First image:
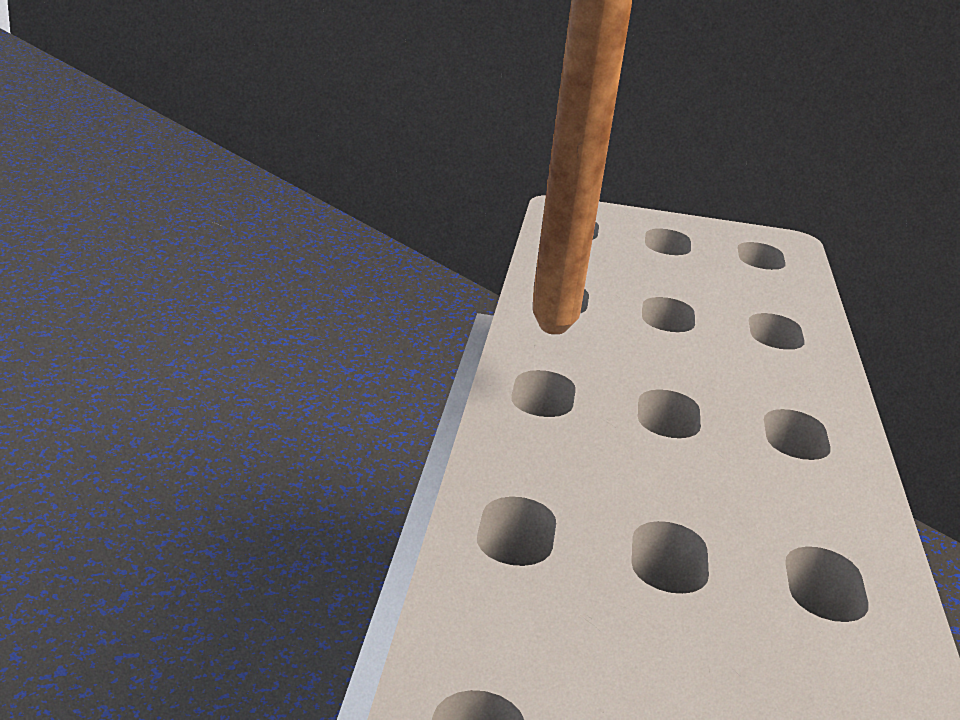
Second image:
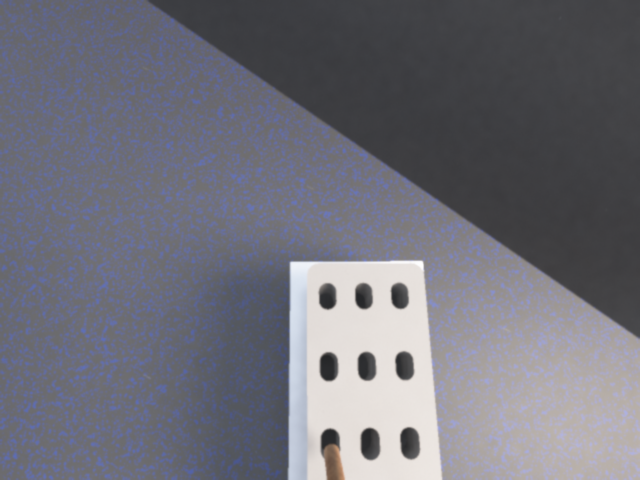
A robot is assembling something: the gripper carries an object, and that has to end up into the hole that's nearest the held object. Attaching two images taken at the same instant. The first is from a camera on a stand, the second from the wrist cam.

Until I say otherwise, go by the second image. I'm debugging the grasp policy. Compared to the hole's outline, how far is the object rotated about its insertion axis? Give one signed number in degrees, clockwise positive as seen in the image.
-5°

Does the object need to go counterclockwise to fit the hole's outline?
No

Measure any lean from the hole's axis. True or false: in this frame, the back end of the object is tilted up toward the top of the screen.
False

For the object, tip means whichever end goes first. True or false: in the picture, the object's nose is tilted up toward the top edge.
True

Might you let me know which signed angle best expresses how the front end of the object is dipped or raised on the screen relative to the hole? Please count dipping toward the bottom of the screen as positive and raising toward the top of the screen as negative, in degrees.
-11°

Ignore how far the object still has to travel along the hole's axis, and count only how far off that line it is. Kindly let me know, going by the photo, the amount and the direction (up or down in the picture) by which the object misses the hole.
Down, 2.8 mm

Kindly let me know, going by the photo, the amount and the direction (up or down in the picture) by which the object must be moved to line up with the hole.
Up, 2.8 mm

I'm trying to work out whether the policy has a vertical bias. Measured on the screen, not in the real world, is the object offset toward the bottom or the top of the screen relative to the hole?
Bottom
